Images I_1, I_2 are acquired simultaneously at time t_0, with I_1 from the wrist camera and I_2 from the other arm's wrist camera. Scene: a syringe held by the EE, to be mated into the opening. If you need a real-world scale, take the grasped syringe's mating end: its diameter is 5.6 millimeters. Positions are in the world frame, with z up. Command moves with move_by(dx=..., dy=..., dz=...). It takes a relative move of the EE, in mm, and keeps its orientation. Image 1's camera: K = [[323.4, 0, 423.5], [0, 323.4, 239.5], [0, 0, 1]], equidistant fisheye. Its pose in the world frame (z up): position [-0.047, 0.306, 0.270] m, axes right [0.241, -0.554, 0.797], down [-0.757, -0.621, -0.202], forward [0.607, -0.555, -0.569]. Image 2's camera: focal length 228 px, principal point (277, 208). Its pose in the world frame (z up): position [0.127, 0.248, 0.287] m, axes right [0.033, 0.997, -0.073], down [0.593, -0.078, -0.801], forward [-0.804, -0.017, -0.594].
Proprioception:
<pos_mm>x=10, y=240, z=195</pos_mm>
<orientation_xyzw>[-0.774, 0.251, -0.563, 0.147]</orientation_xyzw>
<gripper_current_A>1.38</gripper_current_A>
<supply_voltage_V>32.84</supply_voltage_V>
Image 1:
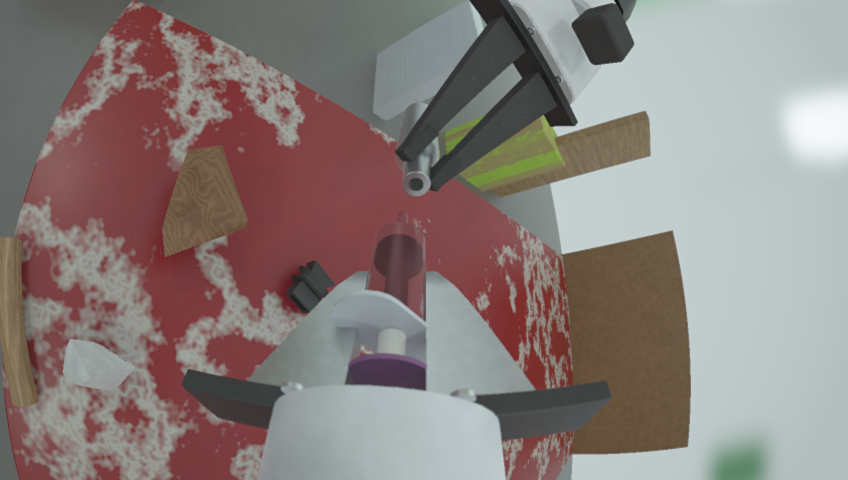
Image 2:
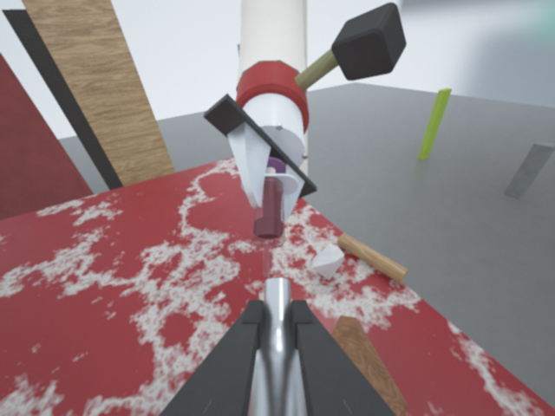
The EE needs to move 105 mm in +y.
move_by(dx=0, dy=105, dz=0)
